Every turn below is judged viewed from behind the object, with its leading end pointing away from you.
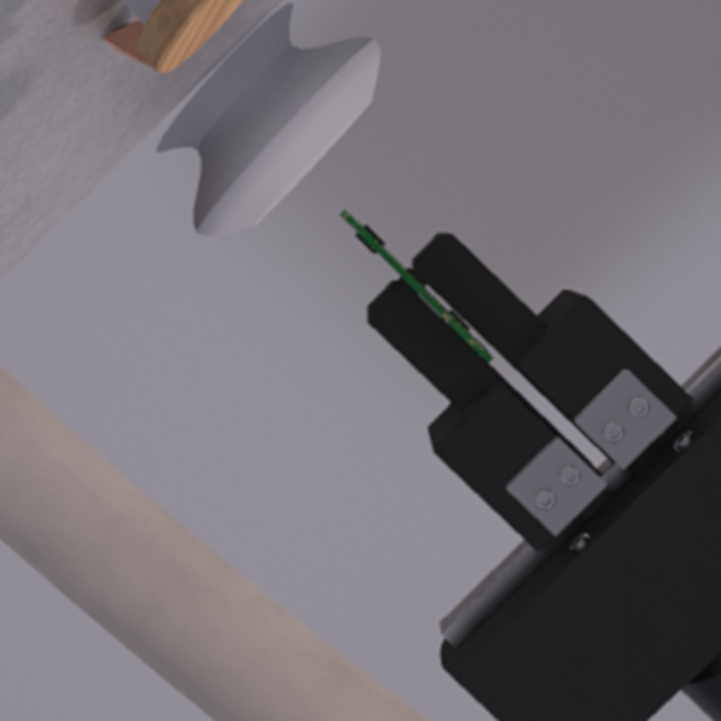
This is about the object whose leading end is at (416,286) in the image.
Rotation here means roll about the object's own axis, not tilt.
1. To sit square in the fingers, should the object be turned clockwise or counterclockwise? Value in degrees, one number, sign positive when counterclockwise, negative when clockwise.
-1

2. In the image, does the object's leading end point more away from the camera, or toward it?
toward

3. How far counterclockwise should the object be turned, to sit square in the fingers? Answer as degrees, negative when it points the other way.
-1
